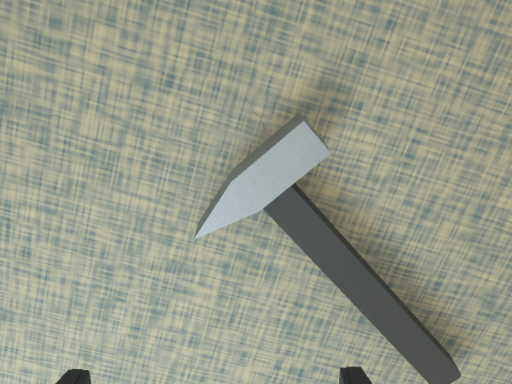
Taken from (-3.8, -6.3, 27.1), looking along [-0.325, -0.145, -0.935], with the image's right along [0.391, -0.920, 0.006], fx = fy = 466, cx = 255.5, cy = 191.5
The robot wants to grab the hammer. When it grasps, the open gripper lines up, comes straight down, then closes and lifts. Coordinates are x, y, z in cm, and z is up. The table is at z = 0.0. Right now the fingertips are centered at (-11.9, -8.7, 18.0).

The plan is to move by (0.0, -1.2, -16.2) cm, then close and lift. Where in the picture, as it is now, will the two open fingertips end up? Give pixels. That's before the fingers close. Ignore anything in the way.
(202, 179) and (308, 178)

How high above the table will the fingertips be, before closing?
1.7 cm

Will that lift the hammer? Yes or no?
Yes

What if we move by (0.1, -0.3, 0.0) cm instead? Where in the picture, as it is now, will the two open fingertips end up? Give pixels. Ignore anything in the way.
(106, 381) and (354, 378)

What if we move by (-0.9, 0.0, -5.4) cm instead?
(133, 288) and (301, 287)
